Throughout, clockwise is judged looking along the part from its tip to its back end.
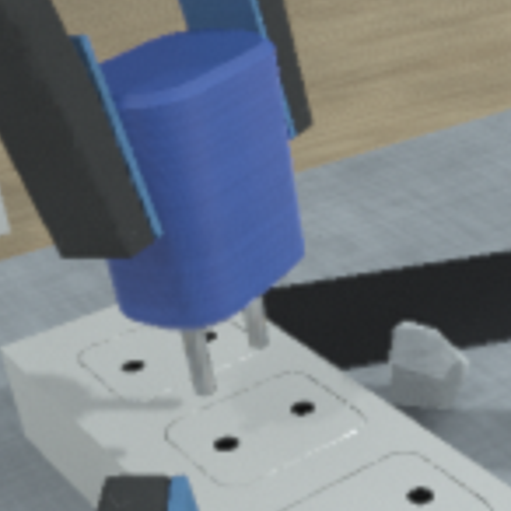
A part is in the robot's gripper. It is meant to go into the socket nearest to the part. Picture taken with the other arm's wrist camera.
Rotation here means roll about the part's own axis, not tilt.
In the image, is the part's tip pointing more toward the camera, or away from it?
Away
